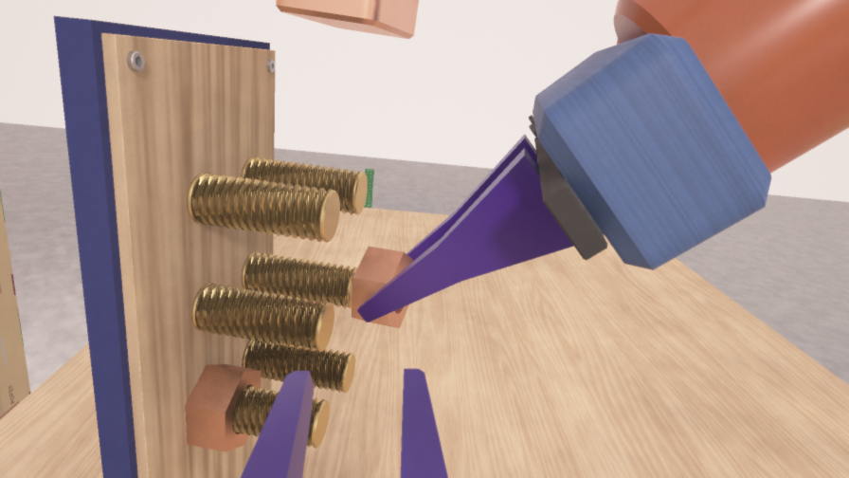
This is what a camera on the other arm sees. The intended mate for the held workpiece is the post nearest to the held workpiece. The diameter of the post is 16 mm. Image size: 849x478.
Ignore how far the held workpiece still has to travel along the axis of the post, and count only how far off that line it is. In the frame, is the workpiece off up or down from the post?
up

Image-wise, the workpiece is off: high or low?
High

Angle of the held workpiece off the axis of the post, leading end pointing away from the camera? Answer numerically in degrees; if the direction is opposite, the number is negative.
+8.6

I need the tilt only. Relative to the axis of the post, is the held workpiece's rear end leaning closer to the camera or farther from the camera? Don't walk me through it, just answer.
closer

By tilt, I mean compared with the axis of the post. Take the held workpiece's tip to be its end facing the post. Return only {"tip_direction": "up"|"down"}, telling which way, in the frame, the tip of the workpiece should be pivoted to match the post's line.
{"tip_direction": "down"}
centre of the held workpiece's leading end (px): (366,284)
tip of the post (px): (355,288)
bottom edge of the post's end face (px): (352,307)
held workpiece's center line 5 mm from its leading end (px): (379,287)
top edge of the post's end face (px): (359,269)
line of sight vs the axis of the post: 76.7 degrees
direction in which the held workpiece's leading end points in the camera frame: [-0.95, -0.15, 0.27]
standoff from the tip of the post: 5 mm
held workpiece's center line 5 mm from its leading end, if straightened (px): (380,286)
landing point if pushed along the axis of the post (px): (354,282)
